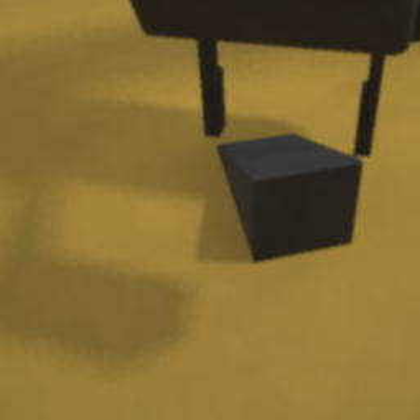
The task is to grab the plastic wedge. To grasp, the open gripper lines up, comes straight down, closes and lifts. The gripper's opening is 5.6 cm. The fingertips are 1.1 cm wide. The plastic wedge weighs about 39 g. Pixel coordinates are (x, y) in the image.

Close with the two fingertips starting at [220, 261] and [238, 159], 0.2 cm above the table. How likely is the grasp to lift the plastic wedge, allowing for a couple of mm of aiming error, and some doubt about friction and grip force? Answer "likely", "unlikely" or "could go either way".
unlikely
